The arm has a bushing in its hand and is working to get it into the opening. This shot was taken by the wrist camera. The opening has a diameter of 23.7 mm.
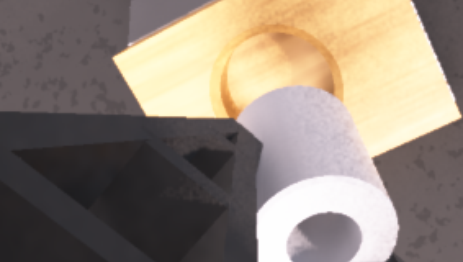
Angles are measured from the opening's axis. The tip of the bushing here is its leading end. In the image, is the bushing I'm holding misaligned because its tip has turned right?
No
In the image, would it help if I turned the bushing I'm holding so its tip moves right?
Yes
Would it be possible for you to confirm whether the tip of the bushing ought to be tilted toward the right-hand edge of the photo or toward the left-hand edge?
It ought to be tilted toward the right-hand edge.
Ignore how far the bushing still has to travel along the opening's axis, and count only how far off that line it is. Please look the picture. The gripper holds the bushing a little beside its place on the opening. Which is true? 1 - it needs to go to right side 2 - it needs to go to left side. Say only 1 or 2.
2
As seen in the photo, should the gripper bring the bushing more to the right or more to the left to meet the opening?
It should bring it more to the left.
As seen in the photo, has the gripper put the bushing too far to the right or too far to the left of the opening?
It has put it too far to the right.
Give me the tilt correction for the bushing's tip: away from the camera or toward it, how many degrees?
Away from the camera, 9°
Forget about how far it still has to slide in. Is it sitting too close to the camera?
No
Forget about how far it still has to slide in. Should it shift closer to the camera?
Yes
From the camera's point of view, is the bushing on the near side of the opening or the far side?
The far side.
